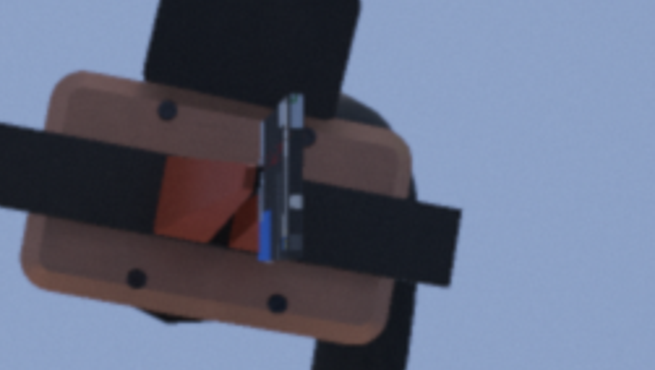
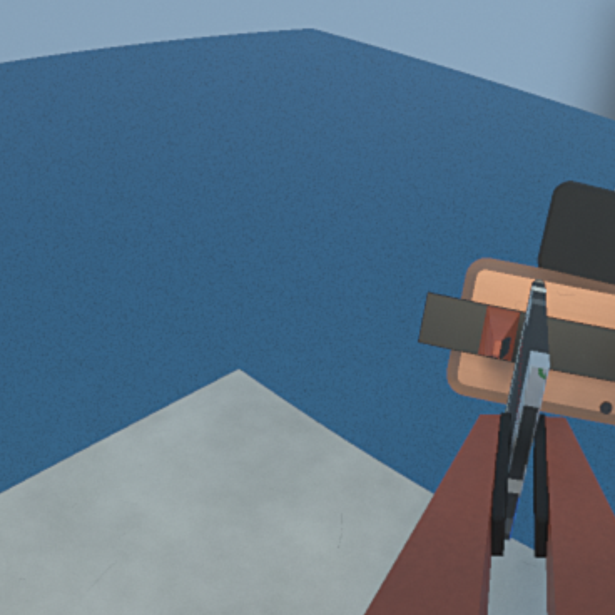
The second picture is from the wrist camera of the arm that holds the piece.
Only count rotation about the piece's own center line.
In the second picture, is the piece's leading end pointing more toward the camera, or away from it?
Away
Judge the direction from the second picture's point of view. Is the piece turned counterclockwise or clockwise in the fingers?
Clockwise
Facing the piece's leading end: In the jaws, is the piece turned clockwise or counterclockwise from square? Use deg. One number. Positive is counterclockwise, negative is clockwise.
9
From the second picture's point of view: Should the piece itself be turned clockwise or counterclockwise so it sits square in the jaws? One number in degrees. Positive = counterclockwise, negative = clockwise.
9
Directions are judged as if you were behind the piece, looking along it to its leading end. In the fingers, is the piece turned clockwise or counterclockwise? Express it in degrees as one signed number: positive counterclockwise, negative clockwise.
-9
